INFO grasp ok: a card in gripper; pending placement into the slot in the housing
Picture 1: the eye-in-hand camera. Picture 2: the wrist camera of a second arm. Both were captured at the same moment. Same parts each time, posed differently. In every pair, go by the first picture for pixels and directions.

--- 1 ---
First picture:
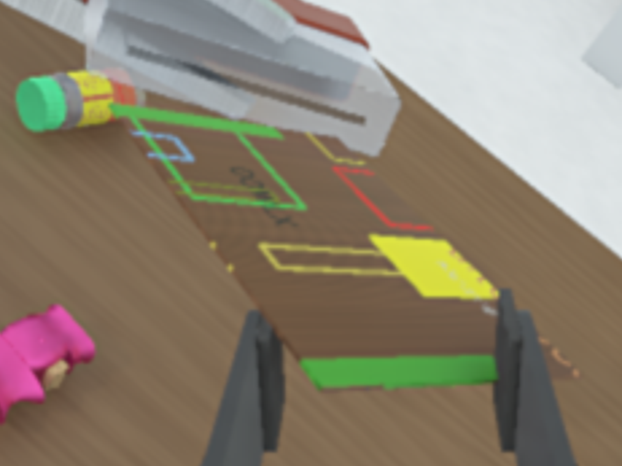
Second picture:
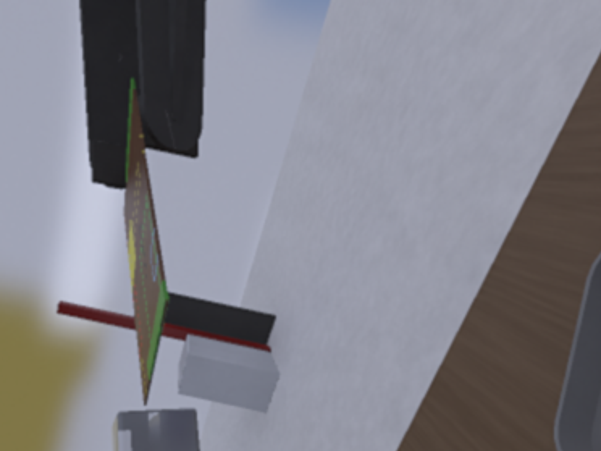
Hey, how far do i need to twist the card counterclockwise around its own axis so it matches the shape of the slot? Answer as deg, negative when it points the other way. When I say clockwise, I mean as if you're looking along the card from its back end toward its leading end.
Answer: -1

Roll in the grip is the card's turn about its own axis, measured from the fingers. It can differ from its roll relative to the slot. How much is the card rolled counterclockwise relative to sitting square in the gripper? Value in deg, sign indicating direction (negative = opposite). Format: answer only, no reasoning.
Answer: -26
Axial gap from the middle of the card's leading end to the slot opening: 15 mm

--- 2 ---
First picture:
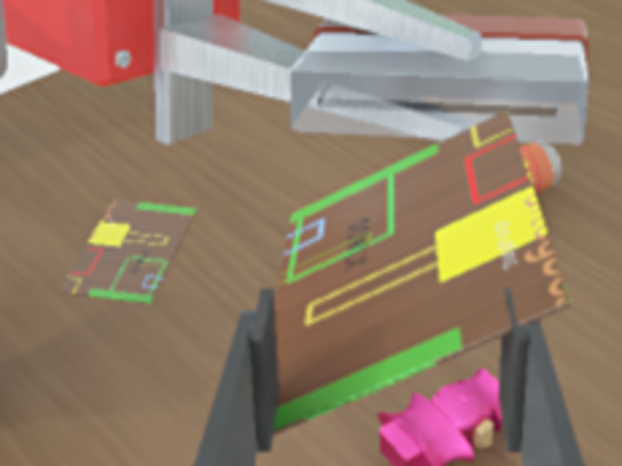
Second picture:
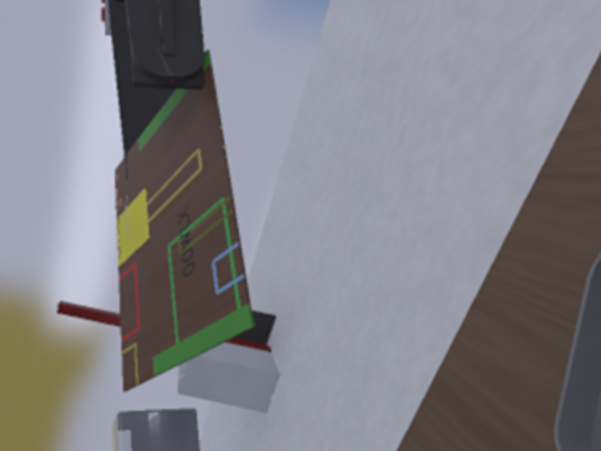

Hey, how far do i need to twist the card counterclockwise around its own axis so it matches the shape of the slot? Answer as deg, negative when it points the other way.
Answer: -28

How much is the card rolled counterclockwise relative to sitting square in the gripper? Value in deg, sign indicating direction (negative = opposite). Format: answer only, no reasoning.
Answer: +28
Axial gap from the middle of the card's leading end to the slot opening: 13 mm

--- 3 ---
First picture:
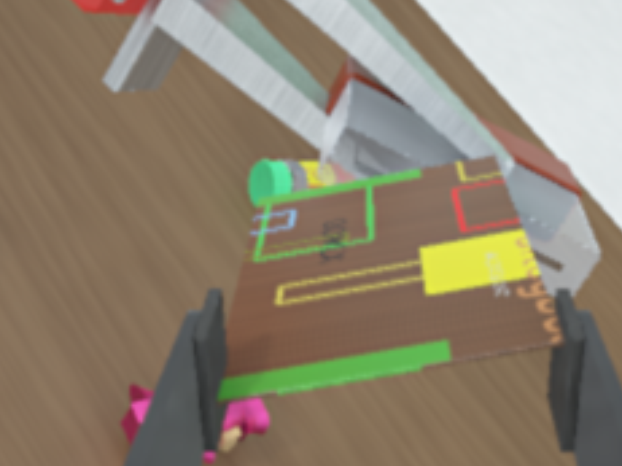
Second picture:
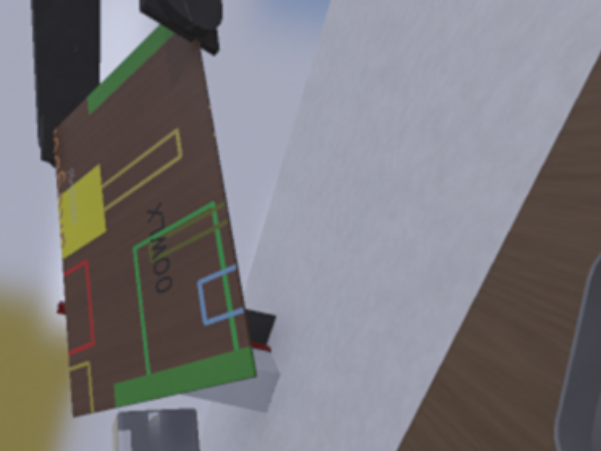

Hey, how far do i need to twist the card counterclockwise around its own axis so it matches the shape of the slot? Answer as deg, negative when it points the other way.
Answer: -39

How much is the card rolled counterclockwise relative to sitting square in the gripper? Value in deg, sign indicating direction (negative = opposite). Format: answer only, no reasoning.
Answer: +11
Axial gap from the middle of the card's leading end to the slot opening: 3 mm

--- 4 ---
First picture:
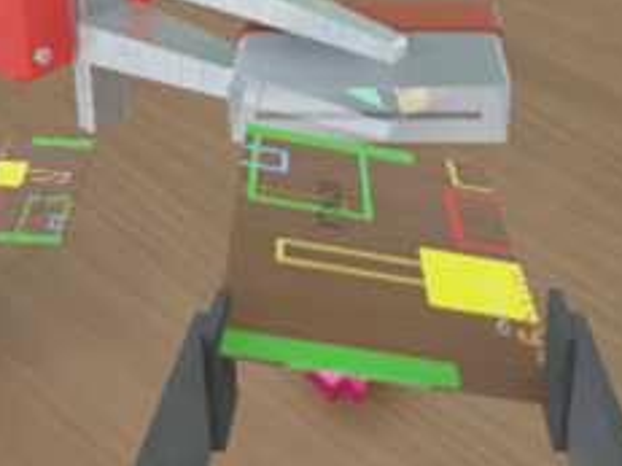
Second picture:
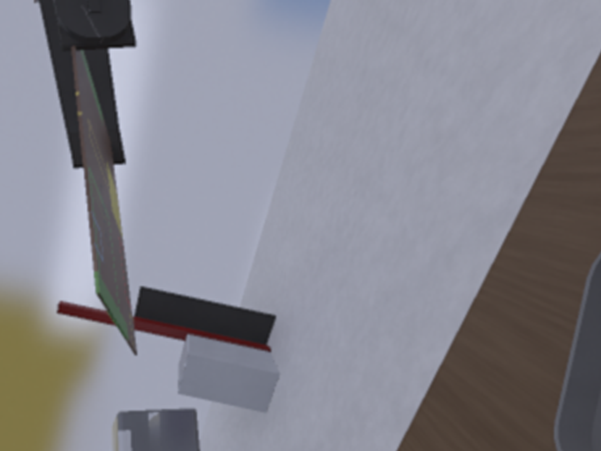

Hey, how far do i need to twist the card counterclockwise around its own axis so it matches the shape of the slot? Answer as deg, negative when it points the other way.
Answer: +13

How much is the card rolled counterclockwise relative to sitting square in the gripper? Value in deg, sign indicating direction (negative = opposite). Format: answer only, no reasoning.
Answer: -13
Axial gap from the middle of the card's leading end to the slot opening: 25 mm
